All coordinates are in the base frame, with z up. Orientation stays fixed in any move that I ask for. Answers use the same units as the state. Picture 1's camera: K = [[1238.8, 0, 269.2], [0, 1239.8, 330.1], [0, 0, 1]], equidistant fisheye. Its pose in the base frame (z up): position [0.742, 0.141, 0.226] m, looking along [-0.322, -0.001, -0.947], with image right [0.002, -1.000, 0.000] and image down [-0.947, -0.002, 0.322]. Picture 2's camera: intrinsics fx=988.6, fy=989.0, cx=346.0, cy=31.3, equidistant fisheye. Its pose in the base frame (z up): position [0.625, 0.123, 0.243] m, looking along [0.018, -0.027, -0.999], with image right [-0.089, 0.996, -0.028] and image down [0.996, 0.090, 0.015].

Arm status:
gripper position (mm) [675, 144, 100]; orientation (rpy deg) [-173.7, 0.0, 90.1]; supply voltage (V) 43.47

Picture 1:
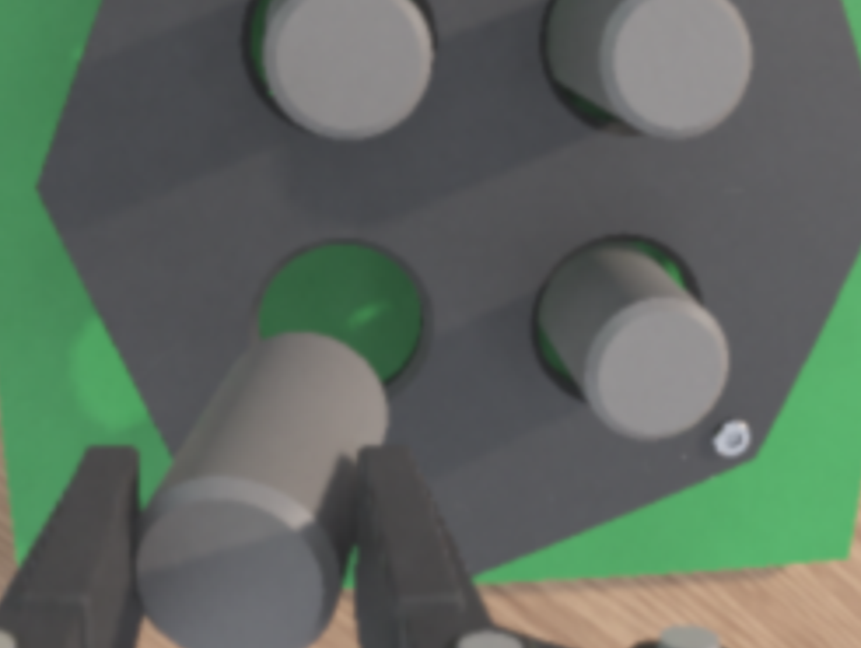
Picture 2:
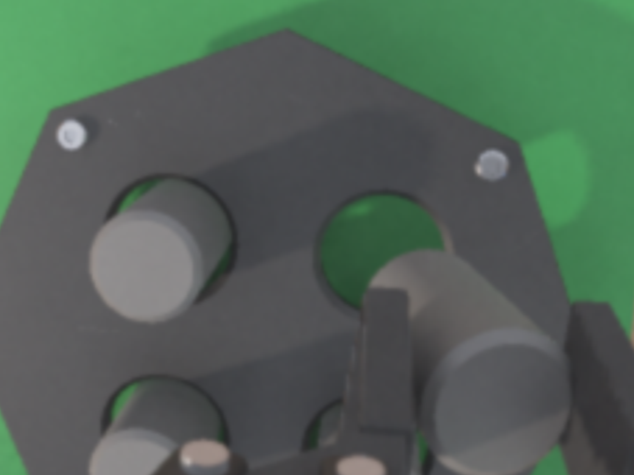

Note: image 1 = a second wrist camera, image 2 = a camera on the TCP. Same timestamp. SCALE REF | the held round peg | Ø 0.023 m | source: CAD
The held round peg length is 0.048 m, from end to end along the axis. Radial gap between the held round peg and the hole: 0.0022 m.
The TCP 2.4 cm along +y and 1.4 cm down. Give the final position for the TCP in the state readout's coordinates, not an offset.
[675, 168, 86]
